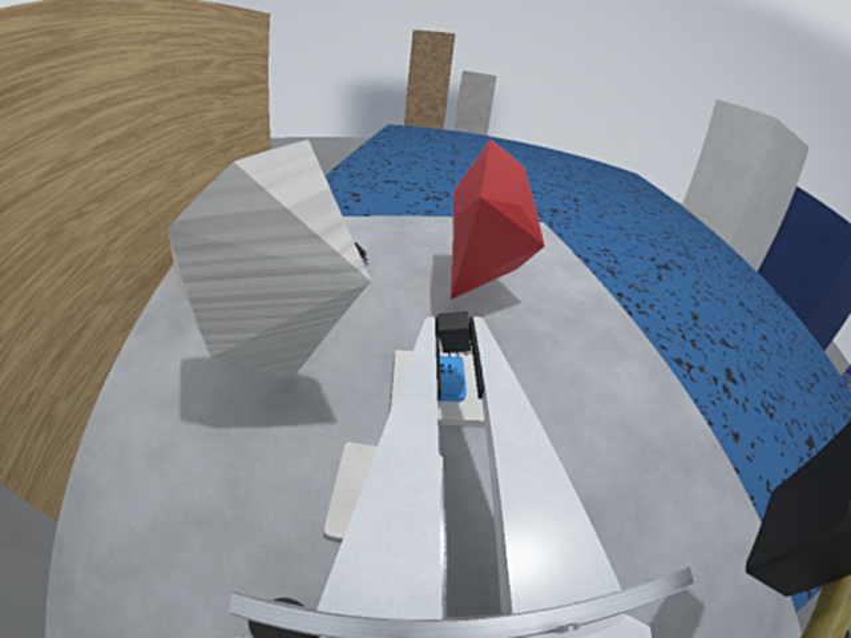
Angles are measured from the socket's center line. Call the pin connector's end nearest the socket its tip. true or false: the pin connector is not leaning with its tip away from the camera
false
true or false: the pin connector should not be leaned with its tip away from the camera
true
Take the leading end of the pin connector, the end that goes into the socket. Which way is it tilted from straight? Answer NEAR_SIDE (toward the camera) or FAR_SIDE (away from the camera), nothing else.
FAR_SIDE
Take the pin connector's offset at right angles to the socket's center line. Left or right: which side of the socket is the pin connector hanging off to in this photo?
right
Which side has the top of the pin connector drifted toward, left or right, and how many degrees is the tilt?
Left, 10°
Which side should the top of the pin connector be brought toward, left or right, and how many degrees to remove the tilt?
Right, 10°
